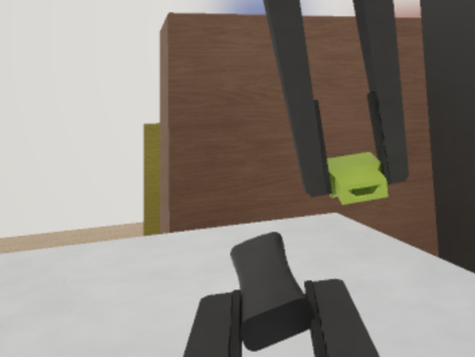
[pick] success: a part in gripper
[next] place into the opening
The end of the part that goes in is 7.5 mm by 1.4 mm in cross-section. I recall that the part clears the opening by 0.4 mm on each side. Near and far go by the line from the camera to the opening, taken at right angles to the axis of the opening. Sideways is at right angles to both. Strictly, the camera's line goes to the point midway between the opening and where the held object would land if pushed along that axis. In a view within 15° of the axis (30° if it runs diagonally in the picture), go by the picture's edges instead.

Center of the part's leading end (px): (254, 239)
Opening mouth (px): (364, 191)
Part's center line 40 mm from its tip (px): (275, 313)
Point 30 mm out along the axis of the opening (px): (397, 236)
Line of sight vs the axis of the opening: 24°
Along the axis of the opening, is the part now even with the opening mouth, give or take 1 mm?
No
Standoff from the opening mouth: 11 mm
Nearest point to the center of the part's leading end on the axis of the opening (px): (375, 206)
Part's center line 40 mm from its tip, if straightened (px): (264, 335)
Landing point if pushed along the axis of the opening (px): (252, 221)
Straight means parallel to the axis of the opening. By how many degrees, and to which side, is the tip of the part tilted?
5° to the left
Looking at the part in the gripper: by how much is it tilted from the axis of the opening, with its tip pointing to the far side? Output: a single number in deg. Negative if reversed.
4
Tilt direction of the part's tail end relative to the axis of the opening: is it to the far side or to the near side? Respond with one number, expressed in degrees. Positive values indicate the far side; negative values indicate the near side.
-4
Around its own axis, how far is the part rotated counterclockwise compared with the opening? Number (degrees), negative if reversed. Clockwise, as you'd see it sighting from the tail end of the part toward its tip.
9
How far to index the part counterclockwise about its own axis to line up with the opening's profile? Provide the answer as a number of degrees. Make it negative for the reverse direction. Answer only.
-9
